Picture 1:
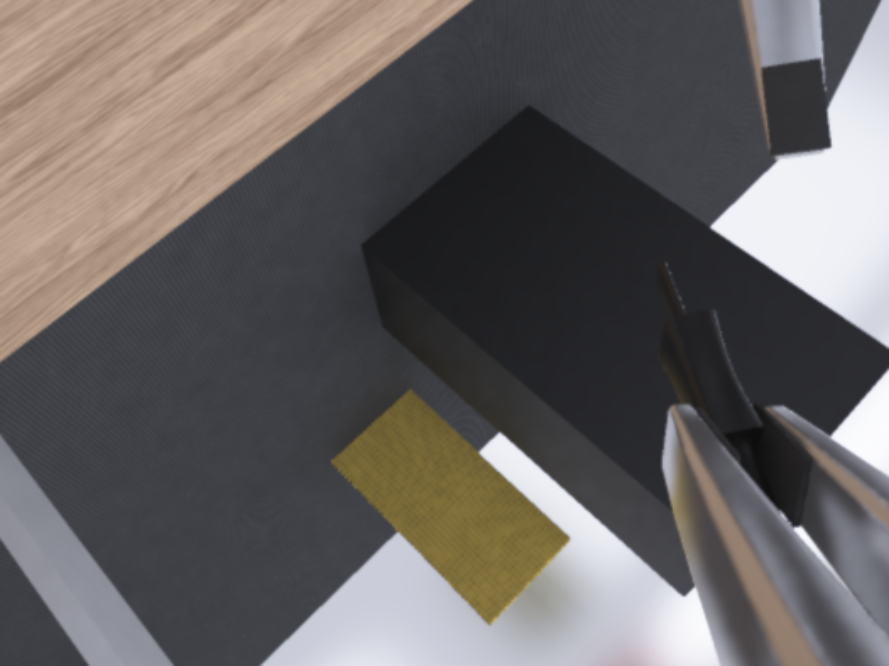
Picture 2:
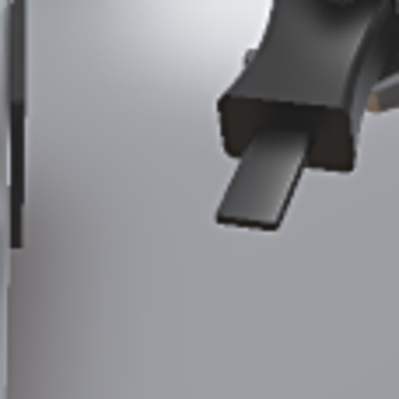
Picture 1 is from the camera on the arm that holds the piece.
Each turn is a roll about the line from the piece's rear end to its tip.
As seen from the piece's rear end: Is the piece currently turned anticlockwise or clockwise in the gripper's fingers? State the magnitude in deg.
10 degrees anticlockwise

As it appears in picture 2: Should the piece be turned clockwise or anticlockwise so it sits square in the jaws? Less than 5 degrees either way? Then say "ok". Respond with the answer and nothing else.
anticlockwise

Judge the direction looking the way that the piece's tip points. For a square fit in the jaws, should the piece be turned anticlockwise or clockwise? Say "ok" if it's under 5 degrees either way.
clockwise

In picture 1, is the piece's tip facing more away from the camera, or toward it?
away
